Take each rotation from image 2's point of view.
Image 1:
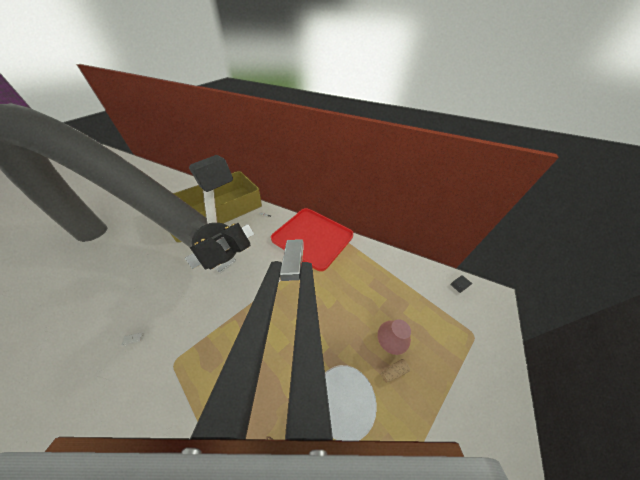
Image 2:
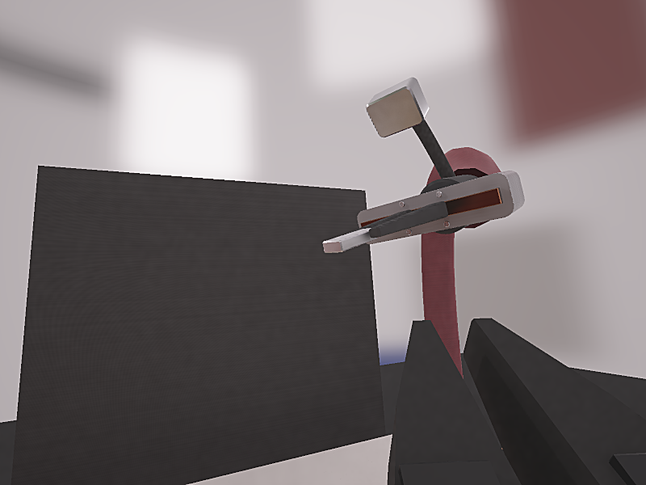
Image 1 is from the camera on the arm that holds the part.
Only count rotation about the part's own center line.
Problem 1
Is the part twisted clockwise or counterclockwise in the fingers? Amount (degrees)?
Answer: 6 degrees clockwise

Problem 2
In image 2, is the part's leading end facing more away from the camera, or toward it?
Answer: Toward

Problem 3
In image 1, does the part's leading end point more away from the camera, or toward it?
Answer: Away
